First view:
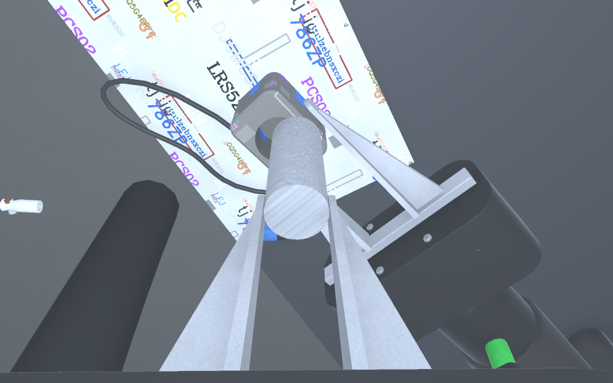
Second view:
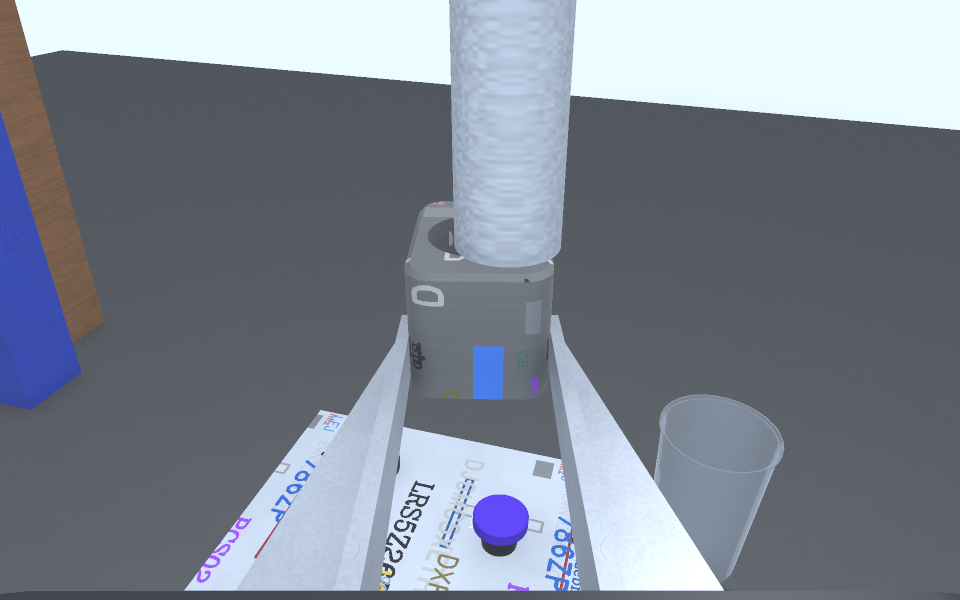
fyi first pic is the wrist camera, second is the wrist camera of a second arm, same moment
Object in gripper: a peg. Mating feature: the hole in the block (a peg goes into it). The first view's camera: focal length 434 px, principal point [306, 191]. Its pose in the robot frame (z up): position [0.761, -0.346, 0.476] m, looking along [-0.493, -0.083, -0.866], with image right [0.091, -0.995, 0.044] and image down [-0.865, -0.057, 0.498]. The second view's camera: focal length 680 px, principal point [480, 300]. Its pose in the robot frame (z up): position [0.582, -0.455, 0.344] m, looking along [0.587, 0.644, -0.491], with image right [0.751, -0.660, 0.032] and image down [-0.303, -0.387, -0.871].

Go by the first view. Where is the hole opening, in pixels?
[279, 140]

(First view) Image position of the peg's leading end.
[296, 139]

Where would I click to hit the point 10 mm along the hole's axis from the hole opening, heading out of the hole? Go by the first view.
[278, 149]

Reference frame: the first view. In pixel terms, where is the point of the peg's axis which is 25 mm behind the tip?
[296, 163]

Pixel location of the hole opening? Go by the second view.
[479, 234]

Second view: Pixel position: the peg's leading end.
[507, 243]

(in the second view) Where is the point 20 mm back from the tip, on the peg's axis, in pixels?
[509, 155]

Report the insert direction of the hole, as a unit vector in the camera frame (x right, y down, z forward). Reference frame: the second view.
[0.00, 0.87, 0.49]

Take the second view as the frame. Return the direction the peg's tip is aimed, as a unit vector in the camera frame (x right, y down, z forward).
[0.00, 0.87, 0.49]

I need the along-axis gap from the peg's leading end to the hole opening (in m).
0.0002

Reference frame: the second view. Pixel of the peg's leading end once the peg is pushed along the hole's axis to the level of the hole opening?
[507, 244]

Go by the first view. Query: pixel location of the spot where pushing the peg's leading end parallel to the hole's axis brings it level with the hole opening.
[296, 139]

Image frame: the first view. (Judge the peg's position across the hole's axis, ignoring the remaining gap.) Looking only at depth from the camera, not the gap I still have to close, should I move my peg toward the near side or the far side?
Toward the far side.

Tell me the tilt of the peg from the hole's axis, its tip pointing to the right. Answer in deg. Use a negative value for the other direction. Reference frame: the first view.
0
